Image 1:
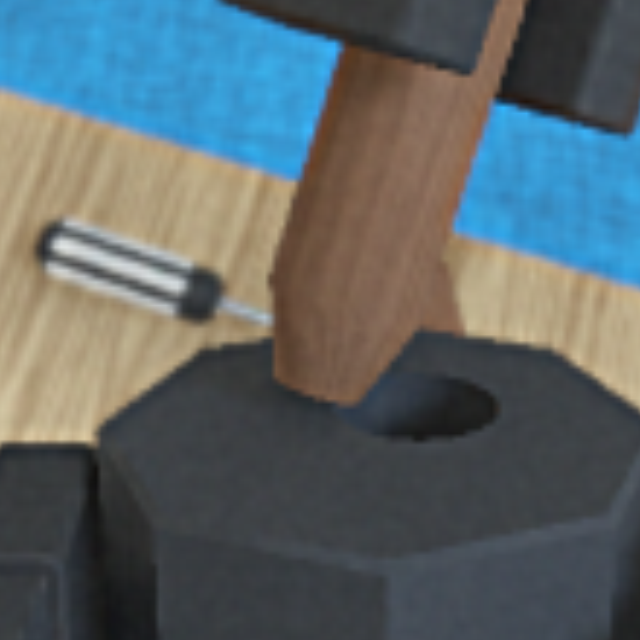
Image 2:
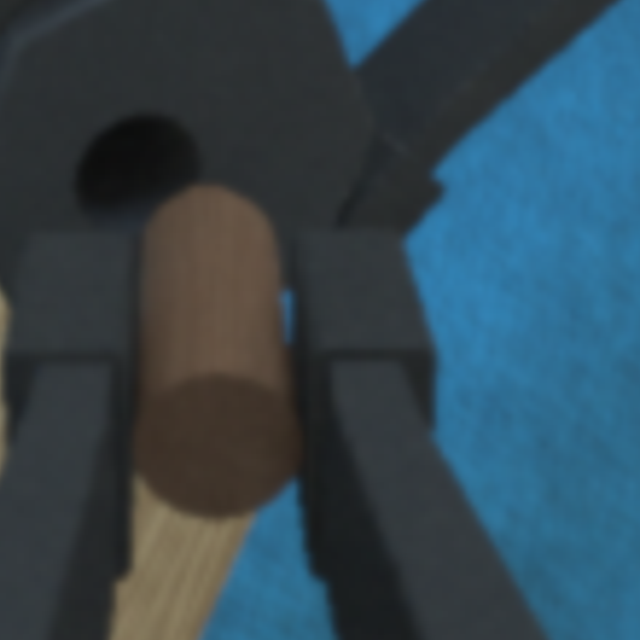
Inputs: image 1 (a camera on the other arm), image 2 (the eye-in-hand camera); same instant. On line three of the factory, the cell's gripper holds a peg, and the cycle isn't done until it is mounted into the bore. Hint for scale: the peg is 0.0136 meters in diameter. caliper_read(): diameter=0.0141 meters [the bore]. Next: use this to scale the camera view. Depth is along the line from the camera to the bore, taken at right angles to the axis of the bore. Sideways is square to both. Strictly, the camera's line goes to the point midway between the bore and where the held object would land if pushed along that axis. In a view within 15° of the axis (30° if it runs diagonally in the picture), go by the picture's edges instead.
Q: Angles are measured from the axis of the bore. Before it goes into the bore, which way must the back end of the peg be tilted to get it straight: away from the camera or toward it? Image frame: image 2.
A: The back end must be tilted 16° away from the camera.
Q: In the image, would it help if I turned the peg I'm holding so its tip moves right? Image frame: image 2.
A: No
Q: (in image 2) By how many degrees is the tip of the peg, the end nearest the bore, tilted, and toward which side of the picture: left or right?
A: 16° to the right
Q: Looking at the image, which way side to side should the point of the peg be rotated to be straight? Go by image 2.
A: Left
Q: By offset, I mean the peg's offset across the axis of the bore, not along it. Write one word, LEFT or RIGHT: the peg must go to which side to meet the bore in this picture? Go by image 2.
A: LEFT
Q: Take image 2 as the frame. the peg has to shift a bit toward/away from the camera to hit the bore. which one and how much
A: toward, 8 mm
